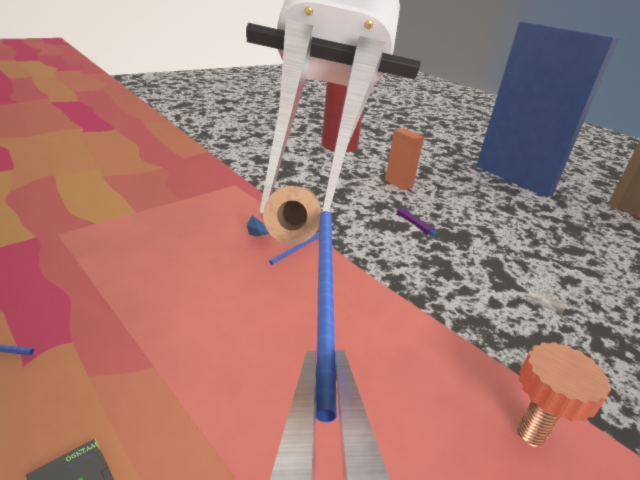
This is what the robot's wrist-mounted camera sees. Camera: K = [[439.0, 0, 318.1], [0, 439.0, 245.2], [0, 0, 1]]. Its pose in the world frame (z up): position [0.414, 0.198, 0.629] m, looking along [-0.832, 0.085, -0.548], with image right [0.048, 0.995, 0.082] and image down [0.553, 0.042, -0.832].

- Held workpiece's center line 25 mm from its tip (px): [325, 248]
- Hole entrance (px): [292, 215]

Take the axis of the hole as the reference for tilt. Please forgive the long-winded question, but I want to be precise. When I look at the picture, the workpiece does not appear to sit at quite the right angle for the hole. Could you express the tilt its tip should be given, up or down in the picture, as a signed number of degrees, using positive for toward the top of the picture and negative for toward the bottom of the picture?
-26°

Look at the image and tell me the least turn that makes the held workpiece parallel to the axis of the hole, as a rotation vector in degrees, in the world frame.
[-2, -26, -2]
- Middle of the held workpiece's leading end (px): [325, 216]

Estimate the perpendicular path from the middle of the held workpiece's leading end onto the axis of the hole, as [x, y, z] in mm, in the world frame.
[-0.8, -14.6, -1.2]
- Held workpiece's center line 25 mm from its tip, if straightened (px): [326, 219]

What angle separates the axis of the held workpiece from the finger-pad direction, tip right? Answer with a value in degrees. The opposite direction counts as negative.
1

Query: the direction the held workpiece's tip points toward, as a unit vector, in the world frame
[-1.00, 0.06, 0.00]
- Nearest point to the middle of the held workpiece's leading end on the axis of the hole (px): [291, 216]

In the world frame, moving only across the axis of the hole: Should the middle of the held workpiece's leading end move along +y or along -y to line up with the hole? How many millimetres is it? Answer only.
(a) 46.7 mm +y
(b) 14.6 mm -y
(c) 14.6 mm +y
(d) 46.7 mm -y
b
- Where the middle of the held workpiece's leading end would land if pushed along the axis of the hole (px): [325, 215]
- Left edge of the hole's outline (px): [277, 215]

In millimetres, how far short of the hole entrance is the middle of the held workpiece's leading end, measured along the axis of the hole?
Hard to tell when looking along the axis: probably 2 to 23 mm. A side view would help.
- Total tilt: 26°
